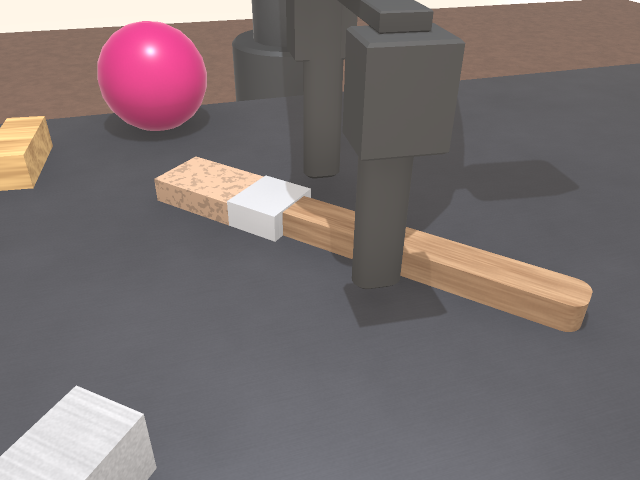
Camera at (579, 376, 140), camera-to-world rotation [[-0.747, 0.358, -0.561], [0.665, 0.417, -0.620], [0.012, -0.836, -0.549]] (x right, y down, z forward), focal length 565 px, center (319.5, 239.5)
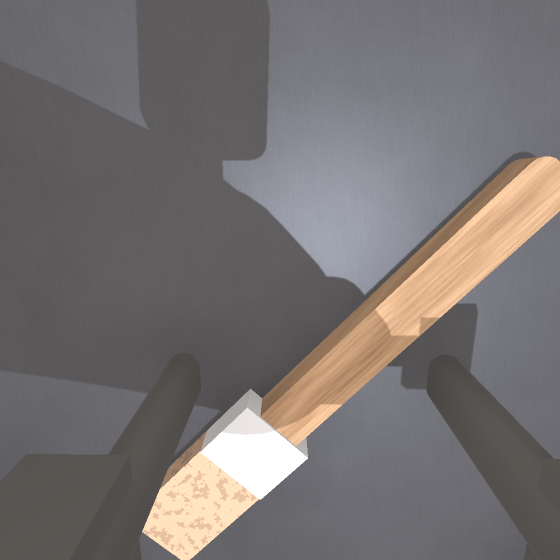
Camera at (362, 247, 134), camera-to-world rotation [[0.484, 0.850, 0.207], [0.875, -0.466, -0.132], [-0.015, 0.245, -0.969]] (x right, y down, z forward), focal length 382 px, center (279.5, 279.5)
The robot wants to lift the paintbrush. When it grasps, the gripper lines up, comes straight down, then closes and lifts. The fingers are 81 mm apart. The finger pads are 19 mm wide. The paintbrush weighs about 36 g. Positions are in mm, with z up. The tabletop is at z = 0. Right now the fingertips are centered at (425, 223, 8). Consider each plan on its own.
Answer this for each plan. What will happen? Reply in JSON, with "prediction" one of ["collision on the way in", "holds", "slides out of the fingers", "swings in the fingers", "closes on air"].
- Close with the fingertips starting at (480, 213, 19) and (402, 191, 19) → {"prediction": "closes on air"}
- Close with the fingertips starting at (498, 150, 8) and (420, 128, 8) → {"prediction": "holds"}
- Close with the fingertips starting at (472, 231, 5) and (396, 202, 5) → {"prediction": "holds"}
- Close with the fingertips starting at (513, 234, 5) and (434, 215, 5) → {"prediction": "collision on the way in"}
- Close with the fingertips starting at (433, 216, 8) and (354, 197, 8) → {"prediction": "collision on the way in"}
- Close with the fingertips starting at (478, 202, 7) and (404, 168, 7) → {"prediction": "holds"}
